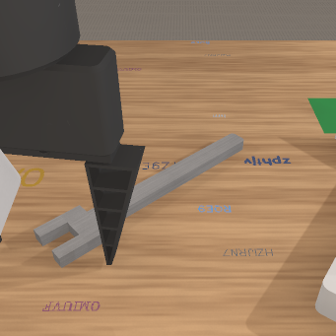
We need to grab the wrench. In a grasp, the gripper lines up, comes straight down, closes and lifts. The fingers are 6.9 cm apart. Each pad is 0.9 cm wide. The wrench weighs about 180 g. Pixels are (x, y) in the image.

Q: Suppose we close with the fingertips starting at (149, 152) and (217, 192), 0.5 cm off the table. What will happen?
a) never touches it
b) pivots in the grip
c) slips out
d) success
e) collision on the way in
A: d
